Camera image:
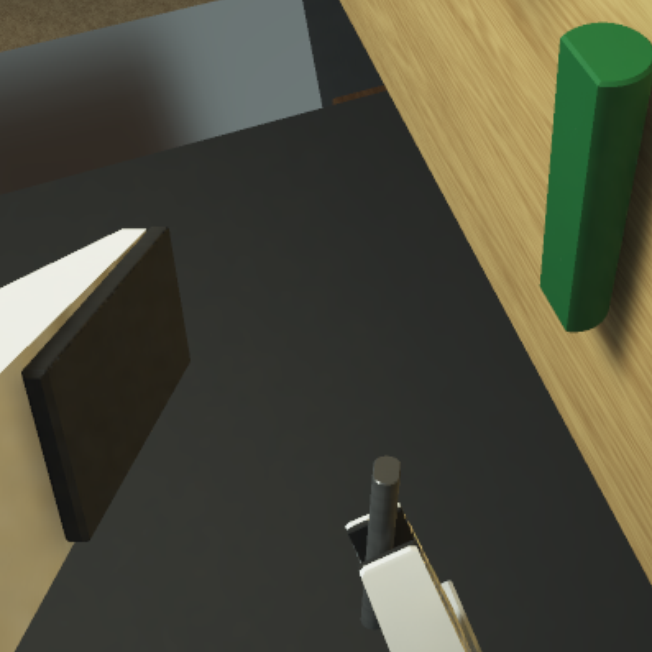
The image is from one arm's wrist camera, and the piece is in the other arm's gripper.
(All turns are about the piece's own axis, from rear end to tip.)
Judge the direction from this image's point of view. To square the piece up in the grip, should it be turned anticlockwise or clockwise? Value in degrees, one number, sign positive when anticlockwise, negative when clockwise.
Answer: 17.0
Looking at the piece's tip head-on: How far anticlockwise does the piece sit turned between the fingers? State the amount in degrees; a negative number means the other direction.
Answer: -17.0
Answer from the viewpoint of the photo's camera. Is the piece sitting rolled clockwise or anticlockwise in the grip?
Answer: Clockwise
